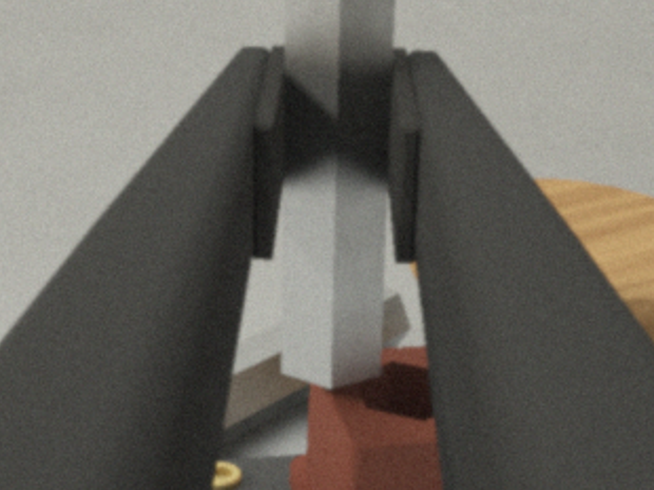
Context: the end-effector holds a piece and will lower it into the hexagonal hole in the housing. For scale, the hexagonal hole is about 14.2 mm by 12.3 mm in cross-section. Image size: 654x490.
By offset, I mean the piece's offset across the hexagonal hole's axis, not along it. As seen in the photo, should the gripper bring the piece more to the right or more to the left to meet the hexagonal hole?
It should bring it more to the right.

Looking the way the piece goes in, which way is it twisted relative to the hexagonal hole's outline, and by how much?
Clockwise, 14°

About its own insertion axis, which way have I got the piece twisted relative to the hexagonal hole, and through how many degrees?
Clockwise, through 14 degrees.

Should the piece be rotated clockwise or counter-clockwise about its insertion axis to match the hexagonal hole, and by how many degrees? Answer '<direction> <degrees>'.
counter-clockwise 14

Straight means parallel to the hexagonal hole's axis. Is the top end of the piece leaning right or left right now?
Left

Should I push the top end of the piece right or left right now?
Right

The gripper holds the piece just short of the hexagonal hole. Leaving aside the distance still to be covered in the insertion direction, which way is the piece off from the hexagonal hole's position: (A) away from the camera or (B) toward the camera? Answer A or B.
A

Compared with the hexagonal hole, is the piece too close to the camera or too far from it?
Too far
